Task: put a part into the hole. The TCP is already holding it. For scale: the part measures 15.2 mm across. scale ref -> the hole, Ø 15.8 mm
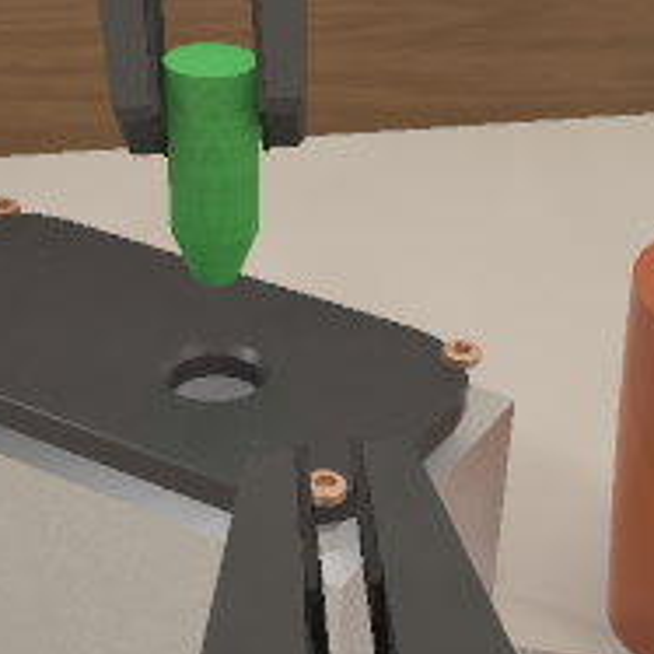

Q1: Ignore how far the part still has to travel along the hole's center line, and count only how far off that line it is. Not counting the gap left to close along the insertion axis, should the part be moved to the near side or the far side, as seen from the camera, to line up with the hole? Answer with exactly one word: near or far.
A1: near
